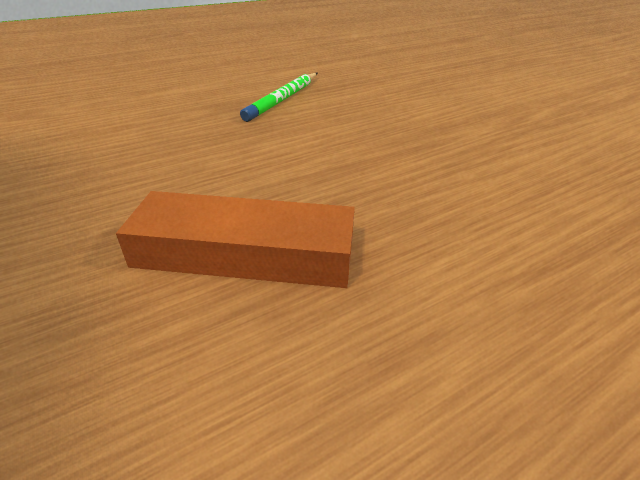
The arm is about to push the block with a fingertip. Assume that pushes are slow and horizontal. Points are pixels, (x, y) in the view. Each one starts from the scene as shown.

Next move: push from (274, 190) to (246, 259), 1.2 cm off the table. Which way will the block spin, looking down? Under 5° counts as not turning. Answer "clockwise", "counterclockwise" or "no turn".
clockwise

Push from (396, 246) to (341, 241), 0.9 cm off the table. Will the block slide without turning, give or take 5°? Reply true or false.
true

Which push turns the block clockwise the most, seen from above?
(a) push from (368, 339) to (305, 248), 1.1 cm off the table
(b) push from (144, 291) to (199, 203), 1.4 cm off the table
(b)

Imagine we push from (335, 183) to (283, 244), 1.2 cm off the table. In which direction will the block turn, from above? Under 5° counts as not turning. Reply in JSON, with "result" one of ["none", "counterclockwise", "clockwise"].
{"result": "clockwise"}

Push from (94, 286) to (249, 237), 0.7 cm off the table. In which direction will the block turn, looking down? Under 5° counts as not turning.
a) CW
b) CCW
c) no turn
a

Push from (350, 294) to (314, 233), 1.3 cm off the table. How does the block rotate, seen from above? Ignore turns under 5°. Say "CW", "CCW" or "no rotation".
CCW

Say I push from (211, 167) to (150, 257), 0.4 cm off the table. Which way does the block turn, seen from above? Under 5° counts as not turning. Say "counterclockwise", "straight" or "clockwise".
counterclockwise

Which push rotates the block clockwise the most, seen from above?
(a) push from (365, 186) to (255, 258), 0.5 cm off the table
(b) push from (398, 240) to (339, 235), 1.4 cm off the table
(a)

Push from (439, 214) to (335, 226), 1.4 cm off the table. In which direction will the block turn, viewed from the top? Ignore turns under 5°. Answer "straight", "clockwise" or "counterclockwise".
straight

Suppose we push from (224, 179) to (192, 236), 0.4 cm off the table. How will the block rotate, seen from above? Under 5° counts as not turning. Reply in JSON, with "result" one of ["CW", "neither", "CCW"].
{"result": "CCW"}

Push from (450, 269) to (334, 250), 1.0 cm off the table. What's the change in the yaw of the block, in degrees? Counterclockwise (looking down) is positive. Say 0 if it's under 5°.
0

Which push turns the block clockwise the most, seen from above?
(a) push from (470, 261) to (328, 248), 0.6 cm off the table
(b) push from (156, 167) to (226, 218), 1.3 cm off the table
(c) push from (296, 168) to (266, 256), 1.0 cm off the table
(c)
